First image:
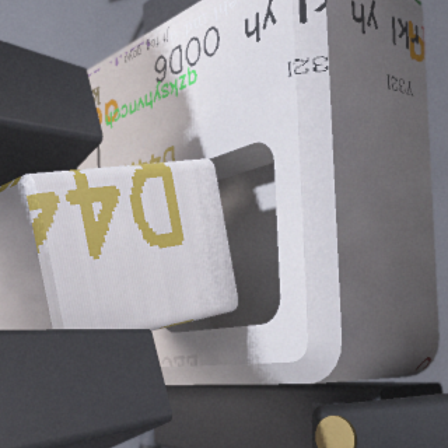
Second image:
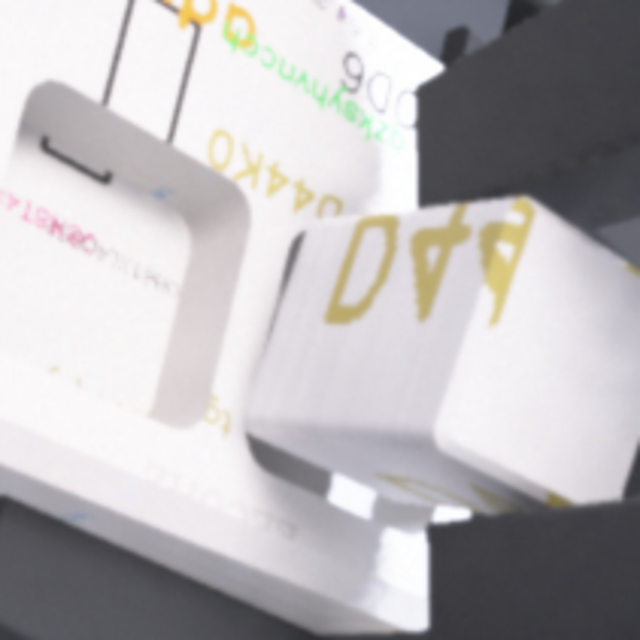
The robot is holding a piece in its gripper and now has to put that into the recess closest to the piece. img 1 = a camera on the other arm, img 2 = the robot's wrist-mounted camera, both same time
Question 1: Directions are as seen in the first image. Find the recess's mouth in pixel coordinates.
[212, 243]

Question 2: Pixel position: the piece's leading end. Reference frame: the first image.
[180, 245]

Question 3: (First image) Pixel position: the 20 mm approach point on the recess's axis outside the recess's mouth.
[50, 230]

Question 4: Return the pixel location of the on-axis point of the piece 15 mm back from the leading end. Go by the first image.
[64, 264]

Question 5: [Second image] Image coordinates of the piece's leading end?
[355, 365]

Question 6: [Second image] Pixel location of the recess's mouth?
[364, 386]

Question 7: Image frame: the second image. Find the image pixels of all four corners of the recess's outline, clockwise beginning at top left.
[295, 216], [476, 321], [429, 546], [238, 459]

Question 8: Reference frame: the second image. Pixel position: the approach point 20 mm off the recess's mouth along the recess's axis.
[572, 339]

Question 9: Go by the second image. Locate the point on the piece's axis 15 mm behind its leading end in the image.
[495, 367]

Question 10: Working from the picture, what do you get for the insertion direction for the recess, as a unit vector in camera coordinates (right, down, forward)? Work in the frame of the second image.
[-0.62, 0.01, 0.79]

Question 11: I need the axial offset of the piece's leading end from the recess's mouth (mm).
2

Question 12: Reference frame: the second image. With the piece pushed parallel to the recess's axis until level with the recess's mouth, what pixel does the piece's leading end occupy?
[337, 369]

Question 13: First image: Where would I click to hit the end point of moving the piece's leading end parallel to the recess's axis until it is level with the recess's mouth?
[194, 246]

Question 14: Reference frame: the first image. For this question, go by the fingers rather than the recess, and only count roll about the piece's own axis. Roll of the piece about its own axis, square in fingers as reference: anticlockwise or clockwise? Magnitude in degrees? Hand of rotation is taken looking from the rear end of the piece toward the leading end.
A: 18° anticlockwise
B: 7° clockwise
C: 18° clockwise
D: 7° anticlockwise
C

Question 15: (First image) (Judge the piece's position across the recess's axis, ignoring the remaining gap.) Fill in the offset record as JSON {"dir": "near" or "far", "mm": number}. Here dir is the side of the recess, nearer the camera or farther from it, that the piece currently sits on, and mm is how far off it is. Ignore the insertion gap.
{"dir": "far", "mm": 3}

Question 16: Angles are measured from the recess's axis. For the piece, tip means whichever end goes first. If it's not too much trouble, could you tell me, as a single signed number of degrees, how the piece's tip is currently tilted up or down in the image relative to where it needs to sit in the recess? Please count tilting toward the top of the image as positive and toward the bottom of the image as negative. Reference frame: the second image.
+9°

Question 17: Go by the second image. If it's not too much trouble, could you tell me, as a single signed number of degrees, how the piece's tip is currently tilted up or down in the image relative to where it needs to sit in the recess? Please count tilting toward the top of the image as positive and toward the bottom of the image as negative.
+9°
